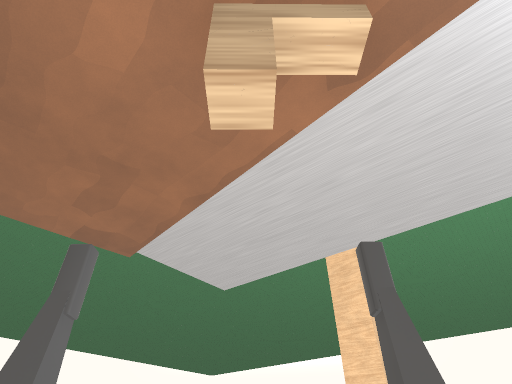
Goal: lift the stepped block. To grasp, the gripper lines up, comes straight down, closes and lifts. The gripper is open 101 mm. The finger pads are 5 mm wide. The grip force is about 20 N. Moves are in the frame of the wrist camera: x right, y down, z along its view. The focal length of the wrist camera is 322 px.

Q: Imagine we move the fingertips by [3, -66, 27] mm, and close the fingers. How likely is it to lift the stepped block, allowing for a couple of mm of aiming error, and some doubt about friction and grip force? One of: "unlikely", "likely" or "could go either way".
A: could go either way
